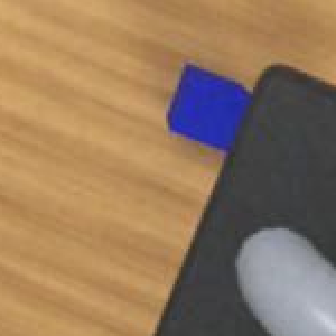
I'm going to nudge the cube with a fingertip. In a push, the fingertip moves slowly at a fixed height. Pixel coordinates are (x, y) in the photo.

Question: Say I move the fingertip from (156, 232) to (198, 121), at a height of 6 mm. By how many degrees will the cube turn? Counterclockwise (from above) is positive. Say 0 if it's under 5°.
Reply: 0
